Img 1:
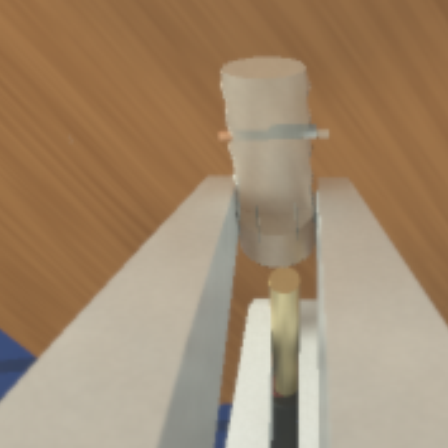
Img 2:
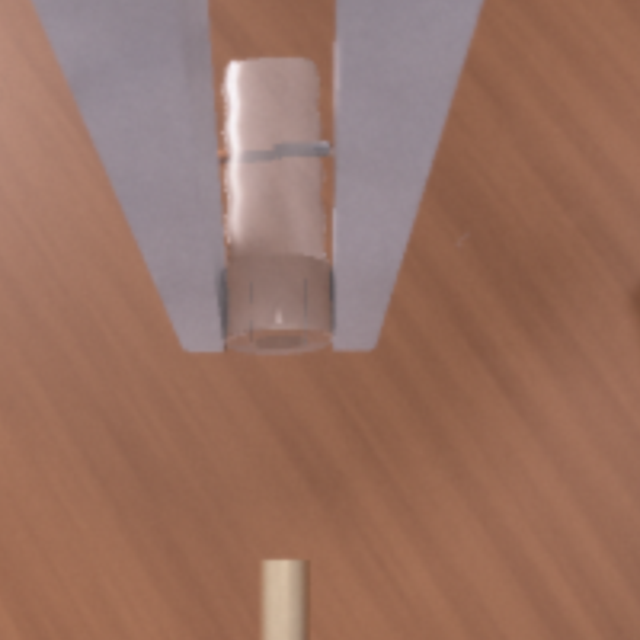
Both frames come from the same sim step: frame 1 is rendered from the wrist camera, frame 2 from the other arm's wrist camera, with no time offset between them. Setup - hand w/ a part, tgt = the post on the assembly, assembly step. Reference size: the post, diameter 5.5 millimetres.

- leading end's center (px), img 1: (278, 236)
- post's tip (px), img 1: (284, 280)
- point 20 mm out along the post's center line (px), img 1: (282, 214)
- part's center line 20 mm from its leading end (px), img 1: (270, 144)
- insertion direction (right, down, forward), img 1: [0.00, 0.61, 0.79]
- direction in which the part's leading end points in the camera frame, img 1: [0.04, 0.65, 0.76]
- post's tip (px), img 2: (285, 560)
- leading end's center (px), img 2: (279, 342)
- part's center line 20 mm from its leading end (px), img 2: (274, 170)
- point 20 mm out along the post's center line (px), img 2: (285, 381)
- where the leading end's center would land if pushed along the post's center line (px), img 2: (279, 560)
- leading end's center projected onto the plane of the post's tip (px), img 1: (281, 311)

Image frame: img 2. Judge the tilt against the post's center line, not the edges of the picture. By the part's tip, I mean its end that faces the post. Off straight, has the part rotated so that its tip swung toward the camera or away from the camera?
Toward the camera

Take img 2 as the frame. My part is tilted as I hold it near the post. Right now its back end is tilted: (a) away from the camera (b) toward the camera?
a

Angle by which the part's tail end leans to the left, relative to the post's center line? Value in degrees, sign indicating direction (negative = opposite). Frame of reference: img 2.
2.0

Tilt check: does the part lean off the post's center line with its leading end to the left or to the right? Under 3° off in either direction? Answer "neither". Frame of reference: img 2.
neither

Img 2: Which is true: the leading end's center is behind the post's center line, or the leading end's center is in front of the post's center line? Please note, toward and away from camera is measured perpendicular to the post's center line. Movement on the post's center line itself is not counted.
in front

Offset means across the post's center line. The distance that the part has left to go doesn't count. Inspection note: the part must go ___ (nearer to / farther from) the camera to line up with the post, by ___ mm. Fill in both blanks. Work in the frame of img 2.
Farther from, 6.3 mm

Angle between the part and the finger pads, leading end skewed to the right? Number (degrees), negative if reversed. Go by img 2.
2.1

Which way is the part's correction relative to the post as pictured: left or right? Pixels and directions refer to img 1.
Right

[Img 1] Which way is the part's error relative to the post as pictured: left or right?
Left

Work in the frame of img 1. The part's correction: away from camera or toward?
Away from the camera.

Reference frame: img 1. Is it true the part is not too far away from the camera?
Yes

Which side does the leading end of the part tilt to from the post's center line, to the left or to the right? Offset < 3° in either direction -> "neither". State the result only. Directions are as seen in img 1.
neither
